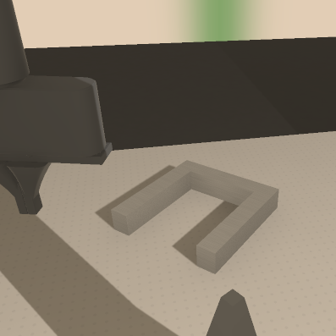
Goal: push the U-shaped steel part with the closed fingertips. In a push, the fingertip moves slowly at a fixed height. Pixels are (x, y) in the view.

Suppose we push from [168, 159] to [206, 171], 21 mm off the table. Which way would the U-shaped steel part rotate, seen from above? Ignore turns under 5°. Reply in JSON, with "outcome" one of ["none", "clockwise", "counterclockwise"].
{"outcome": "clockwise"}
